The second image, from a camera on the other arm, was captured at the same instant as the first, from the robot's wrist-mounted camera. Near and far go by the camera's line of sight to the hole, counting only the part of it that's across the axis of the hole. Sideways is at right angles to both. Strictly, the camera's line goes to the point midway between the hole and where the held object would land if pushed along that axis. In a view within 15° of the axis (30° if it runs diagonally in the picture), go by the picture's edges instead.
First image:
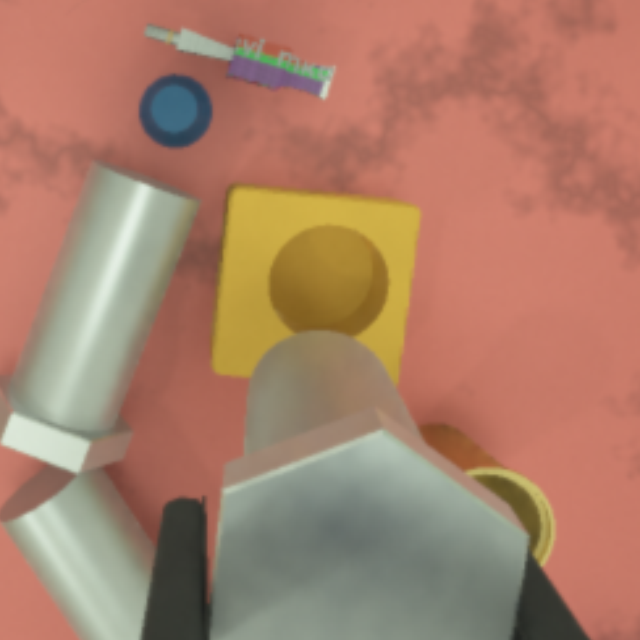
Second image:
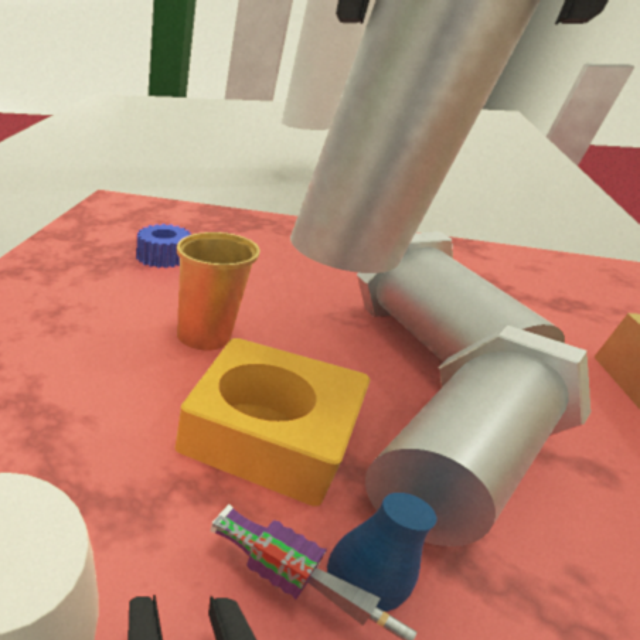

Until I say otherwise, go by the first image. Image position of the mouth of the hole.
[328, 284]

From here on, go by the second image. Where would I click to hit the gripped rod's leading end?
[343, 247]

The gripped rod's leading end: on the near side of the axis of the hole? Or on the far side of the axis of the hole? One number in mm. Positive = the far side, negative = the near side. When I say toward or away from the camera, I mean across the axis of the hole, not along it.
16.8

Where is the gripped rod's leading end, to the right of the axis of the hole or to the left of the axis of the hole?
Right

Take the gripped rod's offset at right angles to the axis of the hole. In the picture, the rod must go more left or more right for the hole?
More left

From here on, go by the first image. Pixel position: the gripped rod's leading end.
[319, 401]

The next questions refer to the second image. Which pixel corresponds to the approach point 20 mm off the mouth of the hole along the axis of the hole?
[280, 340]

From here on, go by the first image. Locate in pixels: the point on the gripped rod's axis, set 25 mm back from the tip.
[329, 444]

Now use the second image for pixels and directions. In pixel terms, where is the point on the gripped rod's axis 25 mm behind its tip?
[384, 157]

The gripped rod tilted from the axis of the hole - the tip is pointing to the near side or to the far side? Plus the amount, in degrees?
Far side, 0.6°

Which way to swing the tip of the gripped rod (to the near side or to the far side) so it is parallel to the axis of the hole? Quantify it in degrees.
Near side, 0.6°

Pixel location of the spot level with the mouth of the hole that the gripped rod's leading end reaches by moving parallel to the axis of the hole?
[302, 370]

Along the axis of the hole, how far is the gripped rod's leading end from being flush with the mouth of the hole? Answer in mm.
45.0 mm

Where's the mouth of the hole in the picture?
[266, 390]

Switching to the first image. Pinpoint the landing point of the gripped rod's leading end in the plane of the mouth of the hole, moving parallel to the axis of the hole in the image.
[292, 346]
